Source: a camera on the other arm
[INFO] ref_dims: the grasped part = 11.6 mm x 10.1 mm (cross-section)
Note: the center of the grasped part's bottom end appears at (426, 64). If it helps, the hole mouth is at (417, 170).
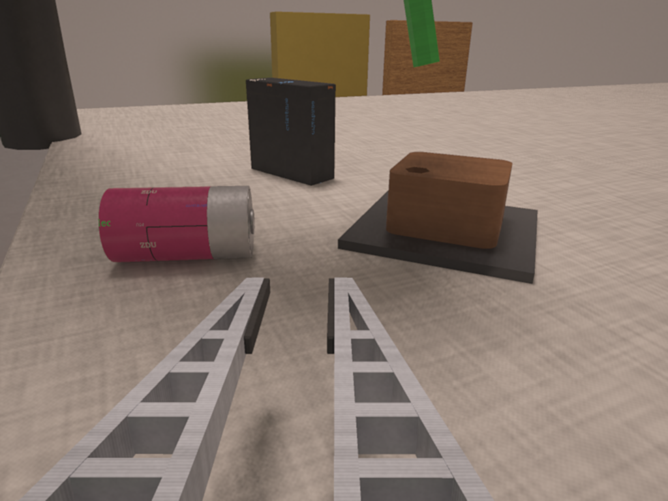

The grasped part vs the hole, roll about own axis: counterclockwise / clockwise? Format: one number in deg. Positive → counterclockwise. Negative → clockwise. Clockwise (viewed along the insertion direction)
+4
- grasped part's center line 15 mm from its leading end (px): (421, 27)
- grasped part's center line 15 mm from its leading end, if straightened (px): (429, 26)
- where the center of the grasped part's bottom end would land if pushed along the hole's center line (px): (417, 170)
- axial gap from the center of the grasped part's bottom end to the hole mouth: 47.7 mm
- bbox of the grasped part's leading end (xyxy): [414, 61, 439, 67]
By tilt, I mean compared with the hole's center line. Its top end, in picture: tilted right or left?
left
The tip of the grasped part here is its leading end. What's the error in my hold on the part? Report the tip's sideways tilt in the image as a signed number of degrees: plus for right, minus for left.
14°
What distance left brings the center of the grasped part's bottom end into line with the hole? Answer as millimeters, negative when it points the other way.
-0.1
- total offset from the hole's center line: 0.7 mm
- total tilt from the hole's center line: 14°
